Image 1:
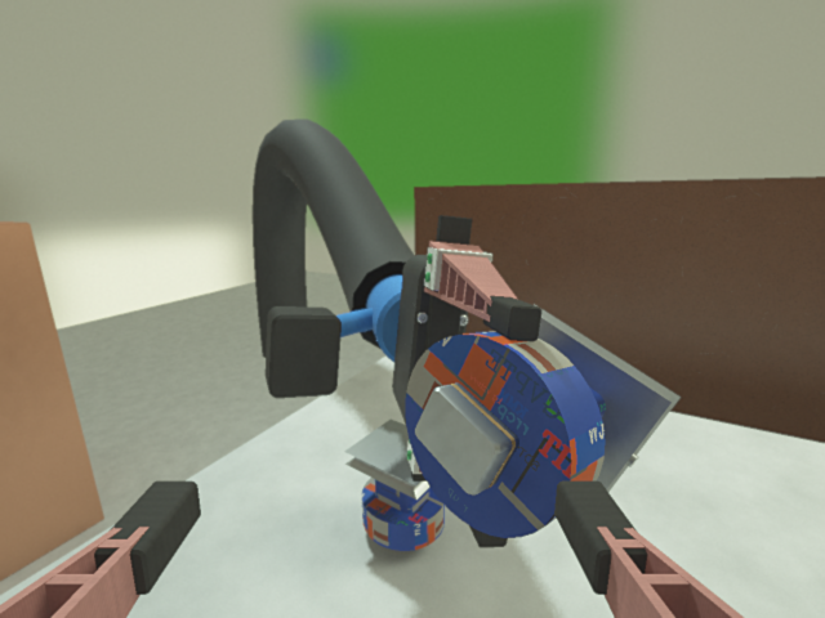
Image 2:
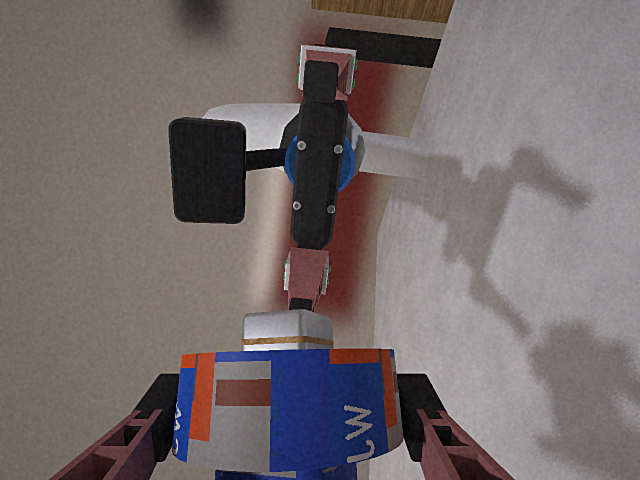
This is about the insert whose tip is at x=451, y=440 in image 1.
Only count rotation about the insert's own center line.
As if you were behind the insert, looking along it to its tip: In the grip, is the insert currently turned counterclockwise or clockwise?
counterclockwise
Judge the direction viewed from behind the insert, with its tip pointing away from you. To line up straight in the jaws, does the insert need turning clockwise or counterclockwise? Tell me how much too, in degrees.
20 degrees clockwise
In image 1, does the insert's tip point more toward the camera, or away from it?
toward
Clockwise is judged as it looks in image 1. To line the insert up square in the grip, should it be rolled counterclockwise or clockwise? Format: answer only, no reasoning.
counterclockwise
